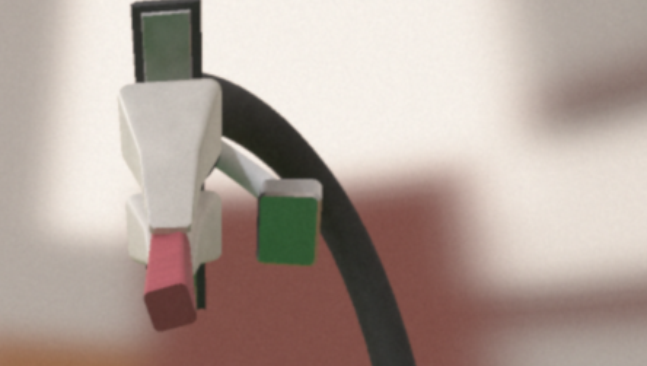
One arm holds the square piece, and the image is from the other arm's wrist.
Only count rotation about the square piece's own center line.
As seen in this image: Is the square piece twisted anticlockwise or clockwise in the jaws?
Anticlockwise
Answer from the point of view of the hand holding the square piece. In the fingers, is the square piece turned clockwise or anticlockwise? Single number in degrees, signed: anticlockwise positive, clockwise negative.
-16
